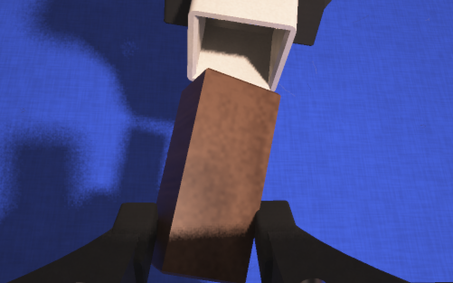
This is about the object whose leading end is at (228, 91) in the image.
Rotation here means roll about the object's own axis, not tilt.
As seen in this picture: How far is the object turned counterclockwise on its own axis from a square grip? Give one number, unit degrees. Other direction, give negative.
-22

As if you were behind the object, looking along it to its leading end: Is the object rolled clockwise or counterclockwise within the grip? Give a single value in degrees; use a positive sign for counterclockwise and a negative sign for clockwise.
-22

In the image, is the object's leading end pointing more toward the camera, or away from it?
Away
